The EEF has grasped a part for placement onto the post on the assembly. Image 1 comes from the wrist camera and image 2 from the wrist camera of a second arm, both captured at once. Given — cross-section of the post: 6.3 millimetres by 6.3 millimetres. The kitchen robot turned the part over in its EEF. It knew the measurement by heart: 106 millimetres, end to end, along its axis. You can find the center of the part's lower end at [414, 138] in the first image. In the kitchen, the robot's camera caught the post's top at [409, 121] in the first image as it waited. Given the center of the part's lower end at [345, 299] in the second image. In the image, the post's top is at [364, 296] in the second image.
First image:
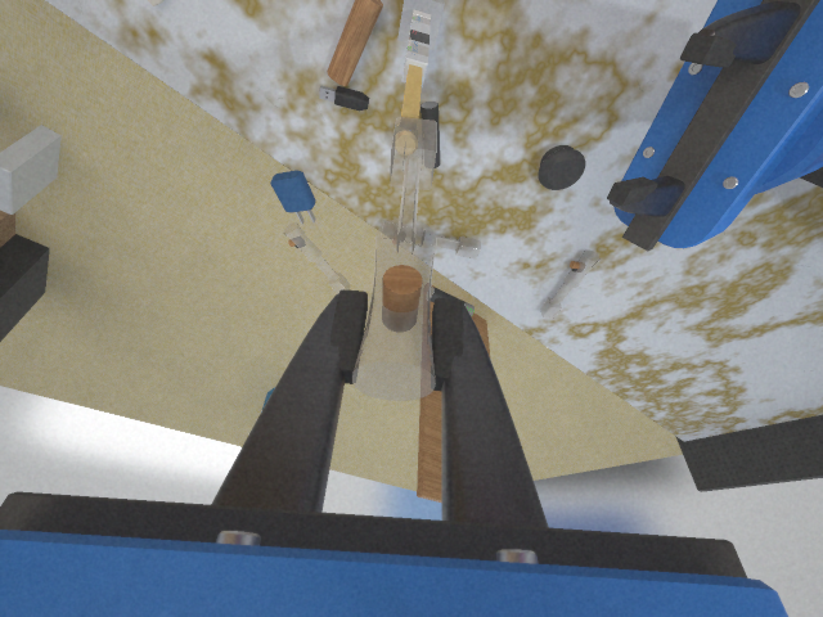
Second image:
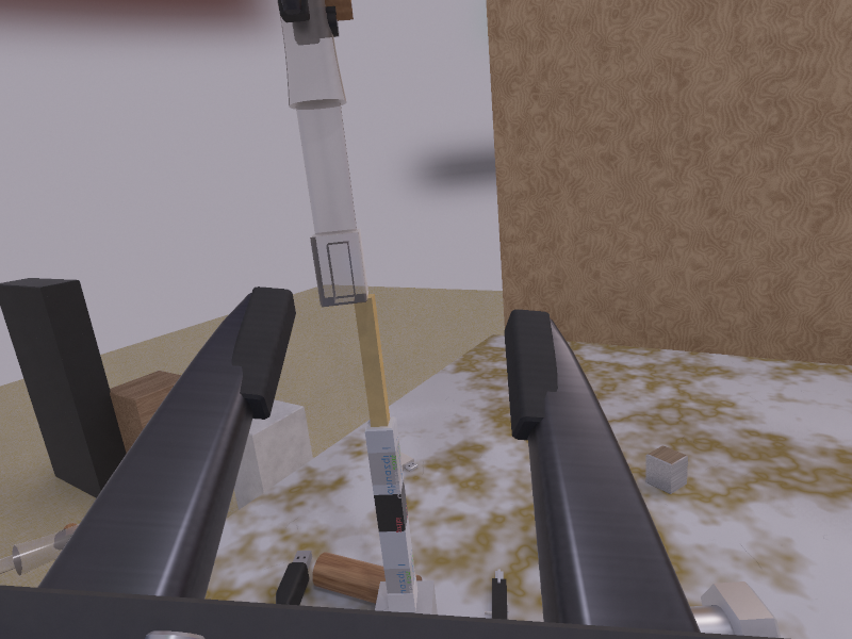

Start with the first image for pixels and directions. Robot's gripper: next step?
Roll the part 8° clockwise, as seen from its back end. Move the part 2.9 mm left and 6.2 mm towards the camera. Then slide it straight on.

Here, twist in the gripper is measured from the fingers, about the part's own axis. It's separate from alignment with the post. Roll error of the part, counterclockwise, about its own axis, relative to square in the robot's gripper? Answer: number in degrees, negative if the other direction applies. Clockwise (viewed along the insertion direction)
0
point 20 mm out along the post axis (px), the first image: [406, 147]
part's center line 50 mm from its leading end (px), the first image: [408, 217]
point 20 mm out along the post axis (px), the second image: [356, 238]
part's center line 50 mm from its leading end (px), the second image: [323, 145]
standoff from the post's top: 0.1 mm
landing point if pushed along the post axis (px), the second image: [345, 300]
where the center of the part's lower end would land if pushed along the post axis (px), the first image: [414, 138]
